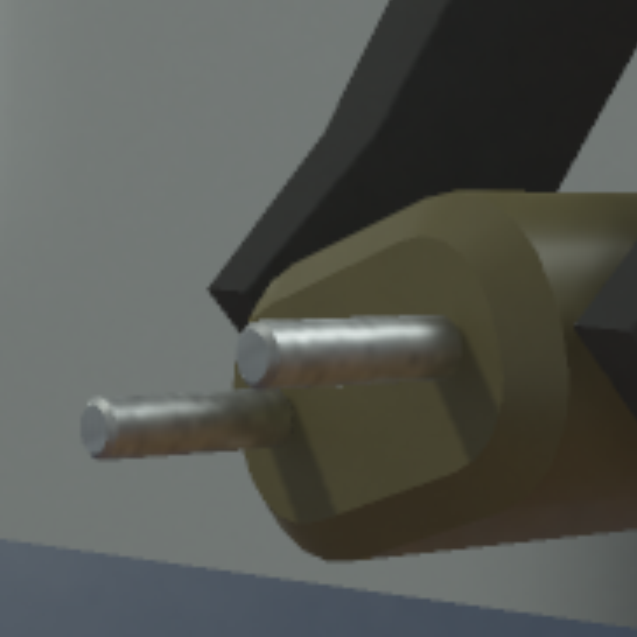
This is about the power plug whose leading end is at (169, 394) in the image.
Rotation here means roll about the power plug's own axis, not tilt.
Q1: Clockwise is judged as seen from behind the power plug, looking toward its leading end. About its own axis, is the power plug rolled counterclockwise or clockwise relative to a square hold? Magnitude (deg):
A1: clockwise, 20°
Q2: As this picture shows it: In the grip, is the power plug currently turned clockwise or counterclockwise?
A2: counterclockwise
